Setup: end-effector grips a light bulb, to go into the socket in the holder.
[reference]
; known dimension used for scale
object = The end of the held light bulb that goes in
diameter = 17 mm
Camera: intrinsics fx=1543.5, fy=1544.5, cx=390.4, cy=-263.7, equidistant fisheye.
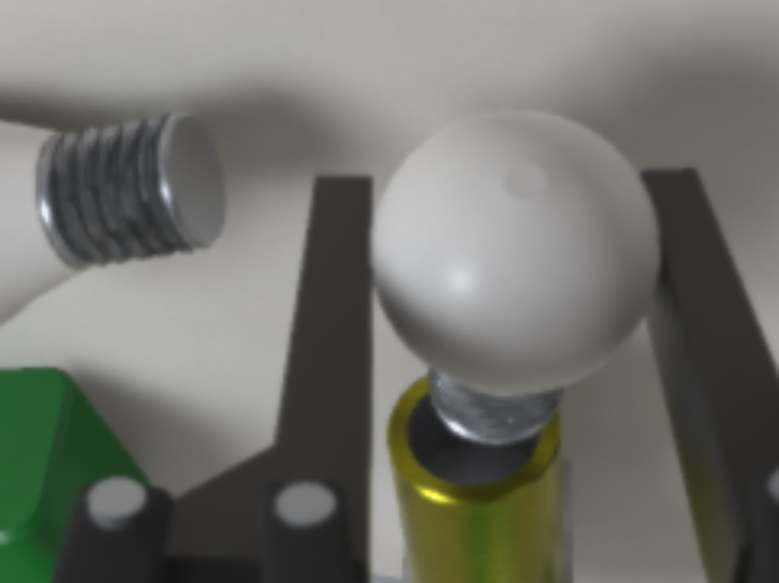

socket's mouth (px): (473, 429)
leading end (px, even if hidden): (495, 384)
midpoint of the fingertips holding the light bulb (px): (505, 222)
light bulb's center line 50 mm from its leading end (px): (524, 184)
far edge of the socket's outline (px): (469, 375)
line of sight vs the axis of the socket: 32°
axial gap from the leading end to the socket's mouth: 14.2 mm
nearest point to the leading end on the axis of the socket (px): (468, 369)
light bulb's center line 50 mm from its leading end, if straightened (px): (475, 106)
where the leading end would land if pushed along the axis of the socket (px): (499, 444)
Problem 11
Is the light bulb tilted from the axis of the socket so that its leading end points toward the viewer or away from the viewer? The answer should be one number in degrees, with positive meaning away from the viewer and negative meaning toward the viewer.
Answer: 12
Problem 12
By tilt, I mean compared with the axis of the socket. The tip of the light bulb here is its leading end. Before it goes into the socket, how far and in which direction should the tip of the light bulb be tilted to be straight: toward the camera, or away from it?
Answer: 12° toward the camera
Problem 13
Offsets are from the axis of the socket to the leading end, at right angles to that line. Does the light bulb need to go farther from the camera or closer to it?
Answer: Farther from the camera, by 2.7 mm.
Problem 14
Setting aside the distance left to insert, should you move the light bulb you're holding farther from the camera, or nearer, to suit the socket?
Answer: Farther
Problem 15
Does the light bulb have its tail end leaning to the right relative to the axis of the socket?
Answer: yes
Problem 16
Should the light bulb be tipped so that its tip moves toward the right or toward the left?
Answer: Its tip should move toward the right.
